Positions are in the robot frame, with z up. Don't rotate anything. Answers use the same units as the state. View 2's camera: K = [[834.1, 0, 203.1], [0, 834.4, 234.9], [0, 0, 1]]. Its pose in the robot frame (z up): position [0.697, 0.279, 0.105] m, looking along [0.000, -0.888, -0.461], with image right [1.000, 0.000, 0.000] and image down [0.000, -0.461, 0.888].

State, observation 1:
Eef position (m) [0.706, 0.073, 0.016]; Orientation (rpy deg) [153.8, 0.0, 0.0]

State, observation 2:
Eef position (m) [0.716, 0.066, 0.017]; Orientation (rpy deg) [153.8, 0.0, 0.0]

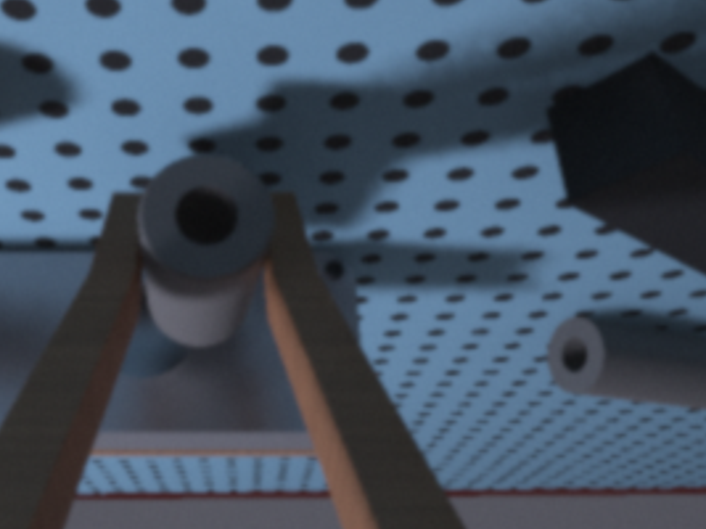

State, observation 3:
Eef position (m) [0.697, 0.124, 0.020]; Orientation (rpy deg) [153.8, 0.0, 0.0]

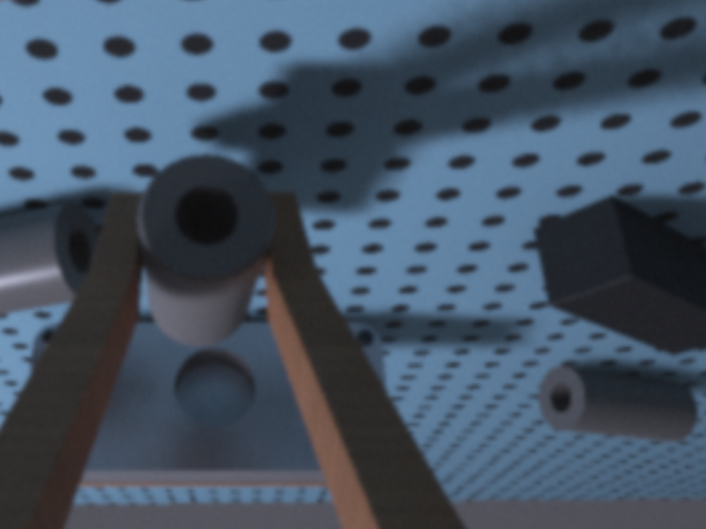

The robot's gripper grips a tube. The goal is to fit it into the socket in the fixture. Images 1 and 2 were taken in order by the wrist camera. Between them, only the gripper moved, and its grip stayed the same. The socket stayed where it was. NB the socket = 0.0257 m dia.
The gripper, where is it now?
[0.697, 0.124, 0.020]
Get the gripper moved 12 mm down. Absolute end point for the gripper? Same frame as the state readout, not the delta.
[0.697, 0.124, 0.008]
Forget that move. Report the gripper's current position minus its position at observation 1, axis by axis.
[-0.009, 0.051, 0.004]
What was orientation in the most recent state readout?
[153.8, 0.0, 0.0]
